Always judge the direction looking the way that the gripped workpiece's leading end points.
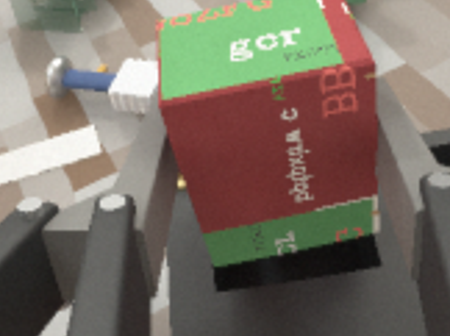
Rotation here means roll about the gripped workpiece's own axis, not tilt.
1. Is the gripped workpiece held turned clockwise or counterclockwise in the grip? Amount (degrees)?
7 degrees counterclockwise
